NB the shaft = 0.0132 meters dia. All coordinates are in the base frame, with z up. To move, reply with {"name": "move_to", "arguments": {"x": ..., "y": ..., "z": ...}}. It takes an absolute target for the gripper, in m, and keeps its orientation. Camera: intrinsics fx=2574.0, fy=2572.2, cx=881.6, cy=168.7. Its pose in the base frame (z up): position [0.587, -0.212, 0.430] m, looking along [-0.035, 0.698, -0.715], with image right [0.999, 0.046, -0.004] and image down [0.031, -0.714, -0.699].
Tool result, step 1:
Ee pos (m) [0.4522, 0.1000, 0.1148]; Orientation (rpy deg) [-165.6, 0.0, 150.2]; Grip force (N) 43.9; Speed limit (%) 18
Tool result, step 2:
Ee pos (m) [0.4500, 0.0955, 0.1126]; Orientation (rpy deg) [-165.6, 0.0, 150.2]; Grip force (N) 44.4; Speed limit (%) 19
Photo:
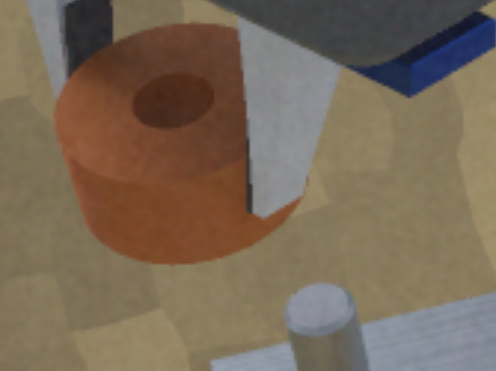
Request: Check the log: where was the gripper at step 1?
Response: [0.4522, 0.1000, 0.1148]
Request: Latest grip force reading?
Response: 44.4 N
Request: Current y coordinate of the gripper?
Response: 0.0955
